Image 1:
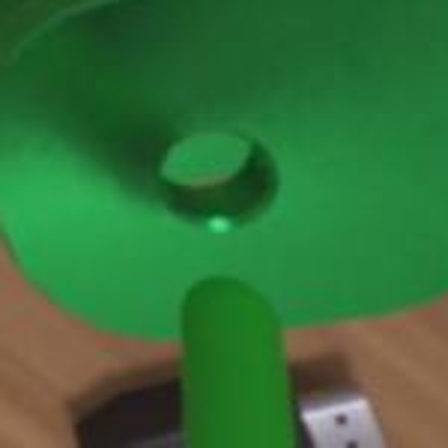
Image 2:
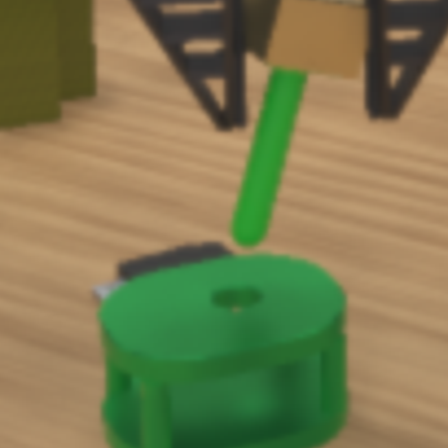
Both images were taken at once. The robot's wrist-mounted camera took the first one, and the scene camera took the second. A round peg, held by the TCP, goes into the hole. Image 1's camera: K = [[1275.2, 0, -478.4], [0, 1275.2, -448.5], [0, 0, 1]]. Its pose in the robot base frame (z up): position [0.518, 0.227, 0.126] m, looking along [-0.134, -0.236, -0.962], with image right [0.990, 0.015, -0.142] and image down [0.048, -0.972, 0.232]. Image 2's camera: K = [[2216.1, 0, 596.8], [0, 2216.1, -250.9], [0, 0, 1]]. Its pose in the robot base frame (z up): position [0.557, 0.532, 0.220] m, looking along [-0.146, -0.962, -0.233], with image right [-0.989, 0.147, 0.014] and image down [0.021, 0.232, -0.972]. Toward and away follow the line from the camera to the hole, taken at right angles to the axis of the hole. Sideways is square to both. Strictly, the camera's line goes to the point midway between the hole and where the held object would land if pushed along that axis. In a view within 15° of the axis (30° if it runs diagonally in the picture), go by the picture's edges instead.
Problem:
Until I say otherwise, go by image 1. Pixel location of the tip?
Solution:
(228,289)

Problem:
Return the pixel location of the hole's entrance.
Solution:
(217,180)

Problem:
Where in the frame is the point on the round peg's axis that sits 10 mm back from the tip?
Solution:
(236,404)

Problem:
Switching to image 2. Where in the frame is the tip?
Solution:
(244,246)

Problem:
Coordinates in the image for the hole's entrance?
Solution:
(236,296)

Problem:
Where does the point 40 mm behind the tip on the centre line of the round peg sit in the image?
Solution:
(297,40)

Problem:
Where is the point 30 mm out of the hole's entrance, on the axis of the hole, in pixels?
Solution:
(232,146)

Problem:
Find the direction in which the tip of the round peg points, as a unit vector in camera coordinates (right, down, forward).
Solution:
[-0.25, 0.97, 0.01]

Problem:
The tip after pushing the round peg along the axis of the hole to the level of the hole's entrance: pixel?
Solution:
(245,286)

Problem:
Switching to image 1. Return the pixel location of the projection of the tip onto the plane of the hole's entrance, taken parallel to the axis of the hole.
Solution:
(192,216)

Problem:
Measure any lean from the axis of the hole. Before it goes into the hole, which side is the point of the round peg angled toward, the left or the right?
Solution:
It's angled toward the right.

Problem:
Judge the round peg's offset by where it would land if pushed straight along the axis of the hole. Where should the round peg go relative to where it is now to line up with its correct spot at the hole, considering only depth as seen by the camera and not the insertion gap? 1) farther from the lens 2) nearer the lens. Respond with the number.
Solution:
2

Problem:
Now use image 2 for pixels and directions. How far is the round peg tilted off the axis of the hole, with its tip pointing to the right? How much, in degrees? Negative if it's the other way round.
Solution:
-16

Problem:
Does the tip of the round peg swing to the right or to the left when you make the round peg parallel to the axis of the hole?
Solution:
right

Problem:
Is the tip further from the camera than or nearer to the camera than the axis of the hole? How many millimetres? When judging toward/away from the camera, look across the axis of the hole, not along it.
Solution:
further, 3.9 mm

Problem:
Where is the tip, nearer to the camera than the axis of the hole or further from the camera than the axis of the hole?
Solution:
further
